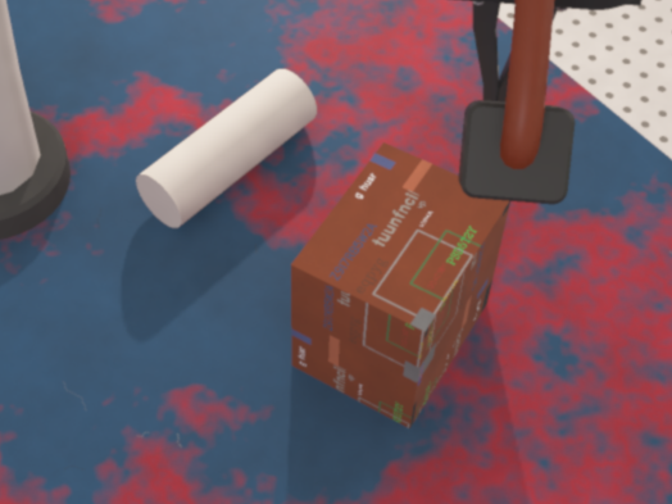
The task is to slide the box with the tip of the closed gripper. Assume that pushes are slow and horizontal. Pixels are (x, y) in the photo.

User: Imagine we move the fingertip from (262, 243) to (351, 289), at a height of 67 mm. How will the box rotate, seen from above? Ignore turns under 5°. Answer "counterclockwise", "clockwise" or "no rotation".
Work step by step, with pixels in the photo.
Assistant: In the photo, it goes mostly right.
The center of mass is at (396, 285). Projected to the push's height, it's at (399, 260).
The push's line passes below the center of mass.
Pushing right, below the center of mass, turns it counterclockwise.
Answer: counterclockwise
